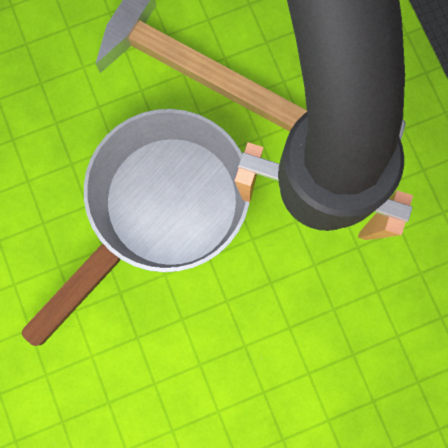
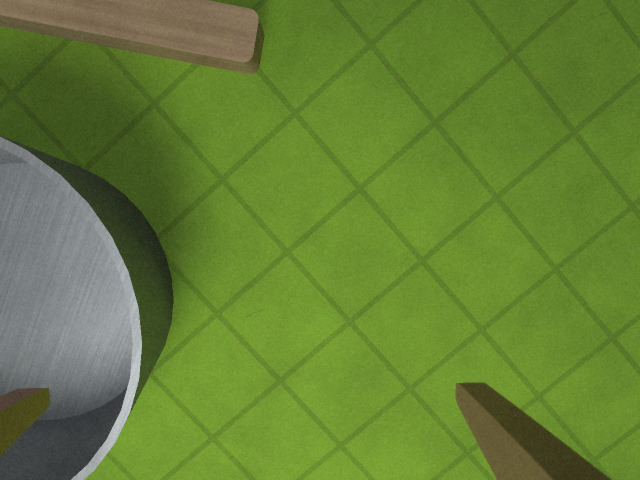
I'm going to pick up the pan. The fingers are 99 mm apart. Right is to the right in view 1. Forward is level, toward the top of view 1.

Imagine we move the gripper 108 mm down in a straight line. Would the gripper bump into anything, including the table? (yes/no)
yes
